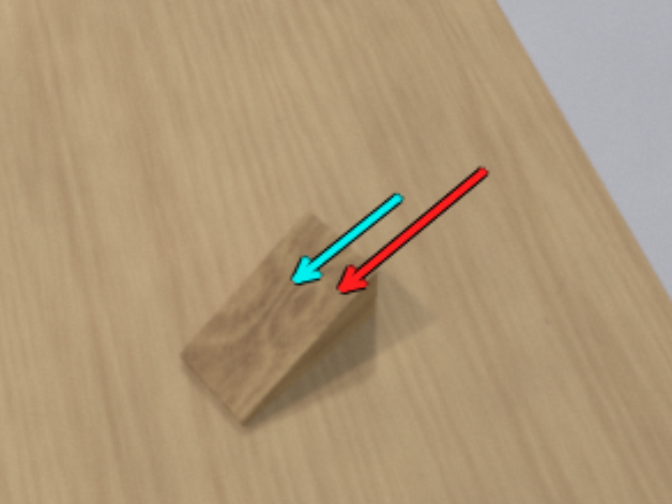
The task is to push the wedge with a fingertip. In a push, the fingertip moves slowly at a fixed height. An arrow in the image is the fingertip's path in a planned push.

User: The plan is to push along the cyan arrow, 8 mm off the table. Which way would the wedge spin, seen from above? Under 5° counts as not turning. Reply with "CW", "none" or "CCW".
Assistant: CCW
